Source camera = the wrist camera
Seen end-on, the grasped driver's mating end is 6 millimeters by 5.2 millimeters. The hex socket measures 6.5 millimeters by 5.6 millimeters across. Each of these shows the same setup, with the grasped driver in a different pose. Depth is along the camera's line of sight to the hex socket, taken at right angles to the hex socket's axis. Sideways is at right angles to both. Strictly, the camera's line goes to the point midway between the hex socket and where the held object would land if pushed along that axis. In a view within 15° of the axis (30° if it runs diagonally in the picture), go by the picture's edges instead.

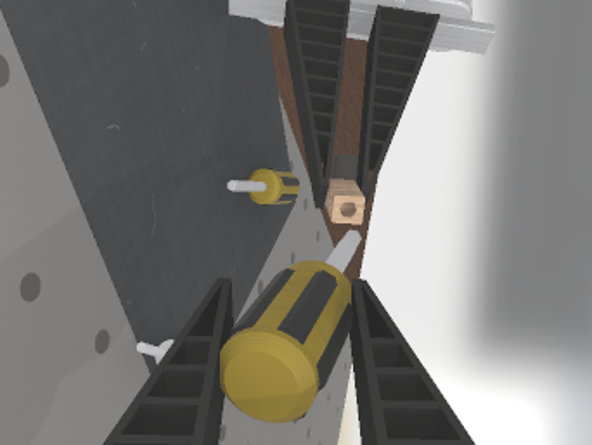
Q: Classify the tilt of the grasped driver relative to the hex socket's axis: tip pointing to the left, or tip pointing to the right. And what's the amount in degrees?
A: 18 deg right
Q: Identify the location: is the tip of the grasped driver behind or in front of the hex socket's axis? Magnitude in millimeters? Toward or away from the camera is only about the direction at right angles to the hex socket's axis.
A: 1.0 mm behind
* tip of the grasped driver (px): (353, 237)
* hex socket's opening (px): (348, 209)

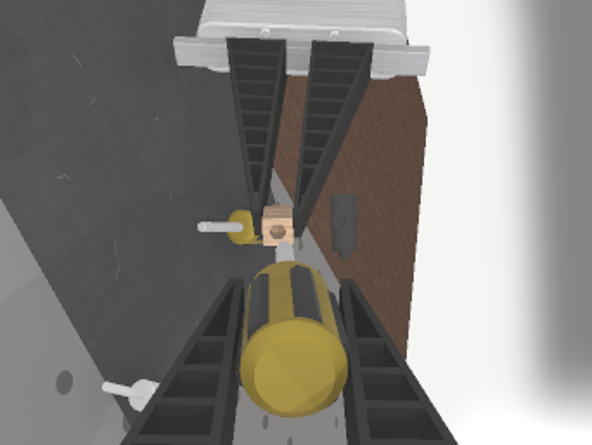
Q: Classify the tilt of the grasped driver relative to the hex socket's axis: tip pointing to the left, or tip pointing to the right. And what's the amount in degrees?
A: 1 deg left
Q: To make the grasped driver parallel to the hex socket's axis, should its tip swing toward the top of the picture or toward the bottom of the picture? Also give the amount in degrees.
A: 1 deg down
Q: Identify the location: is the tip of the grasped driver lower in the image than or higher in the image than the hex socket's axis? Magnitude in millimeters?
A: 0.3 mm higher
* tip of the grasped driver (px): (284, 248)
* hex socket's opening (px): (277, 232)

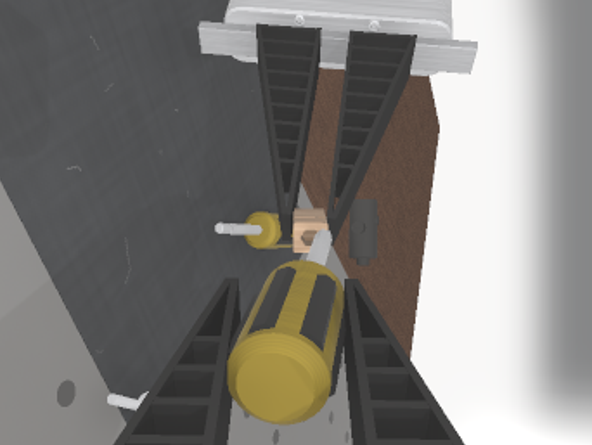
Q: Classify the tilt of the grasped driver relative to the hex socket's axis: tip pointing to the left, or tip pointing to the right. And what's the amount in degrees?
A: 9 deg right
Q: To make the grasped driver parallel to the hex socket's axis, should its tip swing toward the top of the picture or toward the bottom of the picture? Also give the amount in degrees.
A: 5 deg down
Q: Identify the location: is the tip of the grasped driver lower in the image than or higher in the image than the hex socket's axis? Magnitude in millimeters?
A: 0.7 mm higher
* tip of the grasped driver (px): (323, 236)
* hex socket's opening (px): (310, 238)

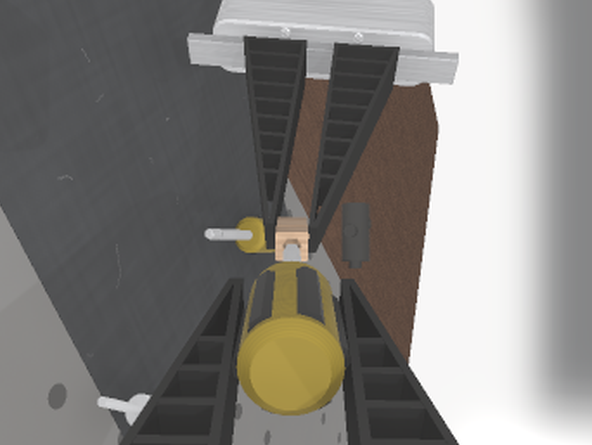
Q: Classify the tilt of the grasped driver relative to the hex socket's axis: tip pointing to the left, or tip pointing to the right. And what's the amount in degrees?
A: 0 deg
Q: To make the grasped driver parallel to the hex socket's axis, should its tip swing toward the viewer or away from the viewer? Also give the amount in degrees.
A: 0 deg
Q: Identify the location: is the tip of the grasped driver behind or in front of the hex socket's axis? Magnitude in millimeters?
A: 0.0 mm
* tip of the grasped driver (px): (291, 251)
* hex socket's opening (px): (291, 246)
